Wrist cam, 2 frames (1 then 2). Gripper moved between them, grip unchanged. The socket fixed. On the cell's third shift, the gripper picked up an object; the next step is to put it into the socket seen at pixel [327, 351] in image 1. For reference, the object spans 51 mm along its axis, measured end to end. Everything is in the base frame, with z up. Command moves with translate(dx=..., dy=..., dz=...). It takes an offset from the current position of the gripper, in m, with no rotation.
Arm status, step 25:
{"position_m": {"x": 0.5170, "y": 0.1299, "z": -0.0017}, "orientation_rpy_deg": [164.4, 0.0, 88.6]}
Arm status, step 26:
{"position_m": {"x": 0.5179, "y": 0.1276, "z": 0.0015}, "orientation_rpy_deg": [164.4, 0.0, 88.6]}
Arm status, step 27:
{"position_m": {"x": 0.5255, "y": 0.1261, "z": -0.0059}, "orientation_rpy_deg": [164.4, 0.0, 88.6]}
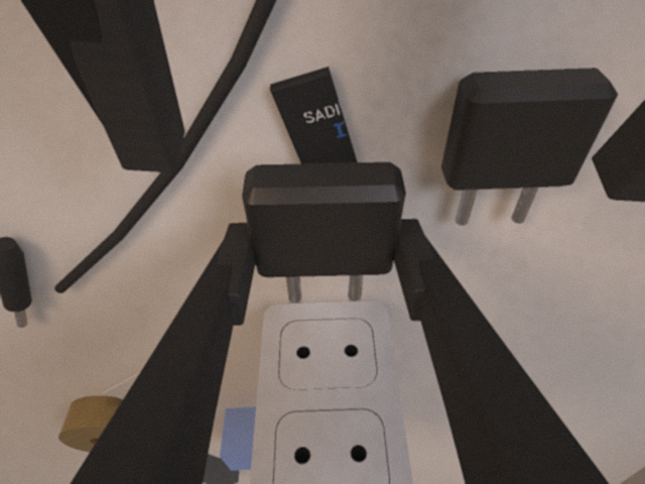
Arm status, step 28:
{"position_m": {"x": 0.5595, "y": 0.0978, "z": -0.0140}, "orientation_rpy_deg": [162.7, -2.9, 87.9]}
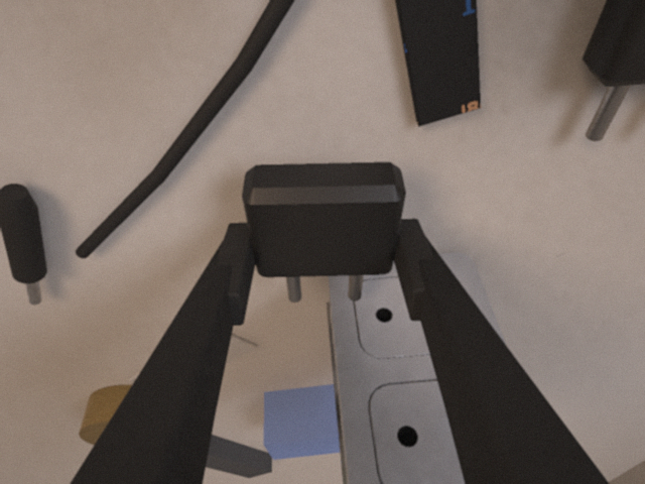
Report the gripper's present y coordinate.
0.0978 m

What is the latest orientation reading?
[162.7, -2.9, 87.9]

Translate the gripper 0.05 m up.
translate(dx=0.0000, dy=0.0000, dz=0.0500)
